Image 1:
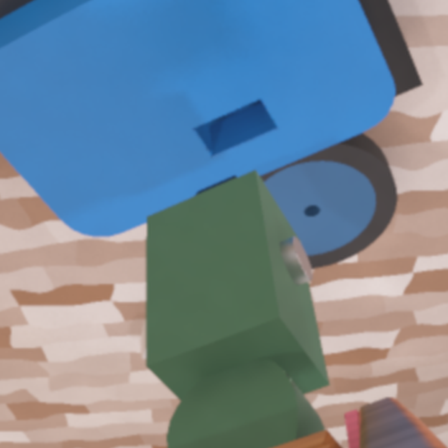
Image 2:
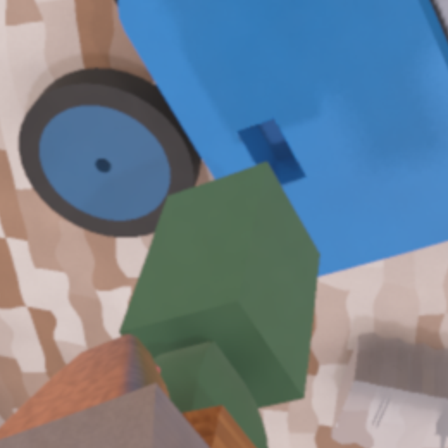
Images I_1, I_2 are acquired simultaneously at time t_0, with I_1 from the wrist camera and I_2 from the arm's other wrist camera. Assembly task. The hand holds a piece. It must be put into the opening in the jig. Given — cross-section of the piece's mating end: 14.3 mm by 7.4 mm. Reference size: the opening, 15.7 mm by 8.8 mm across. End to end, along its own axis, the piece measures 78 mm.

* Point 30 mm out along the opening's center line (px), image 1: (249, 227)
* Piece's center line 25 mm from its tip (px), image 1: (230, 282)
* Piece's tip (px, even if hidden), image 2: (253, 188)
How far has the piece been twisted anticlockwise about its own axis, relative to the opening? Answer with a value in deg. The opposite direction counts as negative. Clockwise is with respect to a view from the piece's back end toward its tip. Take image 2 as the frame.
0.0
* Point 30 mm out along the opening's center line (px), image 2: (246, 246)
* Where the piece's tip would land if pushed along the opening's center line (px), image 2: (268, 137)
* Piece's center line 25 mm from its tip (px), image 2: (233, 275)
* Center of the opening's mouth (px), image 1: (236, 129)
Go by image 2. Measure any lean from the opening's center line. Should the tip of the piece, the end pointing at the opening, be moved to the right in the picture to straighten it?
Yes
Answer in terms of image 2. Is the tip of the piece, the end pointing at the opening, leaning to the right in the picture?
No
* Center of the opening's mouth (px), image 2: (271, 155)
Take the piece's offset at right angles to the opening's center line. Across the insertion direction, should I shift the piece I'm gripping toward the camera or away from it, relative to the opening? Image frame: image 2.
I should shift it away from the camera.
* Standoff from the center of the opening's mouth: 18 mm
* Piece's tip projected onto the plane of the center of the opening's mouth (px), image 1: (214, 132)
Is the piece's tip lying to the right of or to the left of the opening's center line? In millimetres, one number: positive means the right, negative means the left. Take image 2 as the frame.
-2
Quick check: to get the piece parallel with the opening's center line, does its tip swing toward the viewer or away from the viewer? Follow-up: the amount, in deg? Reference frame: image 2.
Toward, 0.9 degrees
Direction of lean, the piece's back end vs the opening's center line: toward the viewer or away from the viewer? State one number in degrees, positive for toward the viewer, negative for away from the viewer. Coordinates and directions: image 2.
+0.9
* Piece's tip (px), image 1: (220, 190)
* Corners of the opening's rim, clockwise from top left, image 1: (193, 129), (260, 99), (277, 128), (212, 156)
